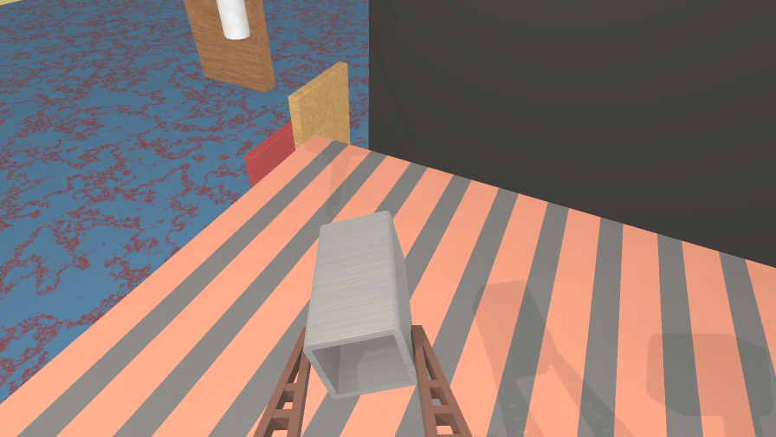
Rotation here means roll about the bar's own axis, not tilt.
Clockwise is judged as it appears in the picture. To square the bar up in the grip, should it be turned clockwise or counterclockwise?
Clockwise
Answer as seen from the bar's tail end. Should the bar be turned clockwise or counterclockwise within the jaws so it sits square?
Clockwise
